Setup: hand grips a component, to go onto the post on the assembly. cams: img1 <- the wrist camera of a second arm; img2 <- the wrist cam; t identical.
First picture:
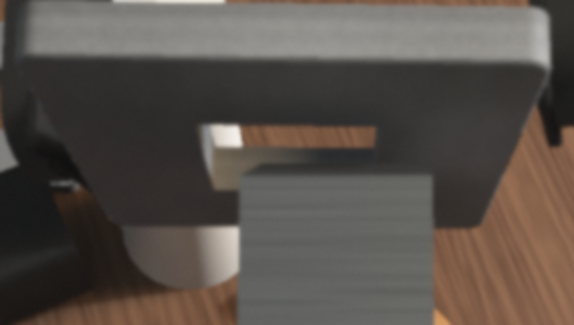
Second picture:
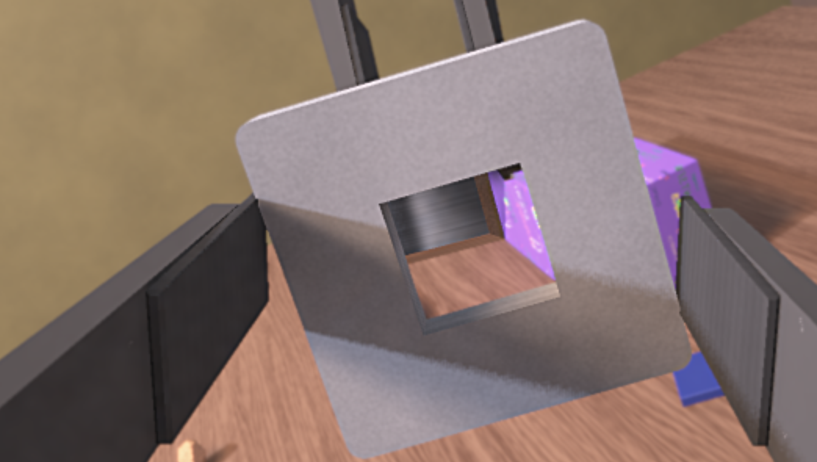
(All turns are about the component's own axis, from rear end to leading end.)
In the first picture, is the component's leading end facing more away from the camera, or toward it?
toward

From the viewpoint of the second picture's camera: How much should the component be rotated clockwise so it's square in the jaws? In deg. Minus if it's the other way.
17

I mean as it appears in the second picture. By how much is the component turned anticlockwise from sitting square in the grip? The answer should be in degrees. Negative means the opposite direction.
17
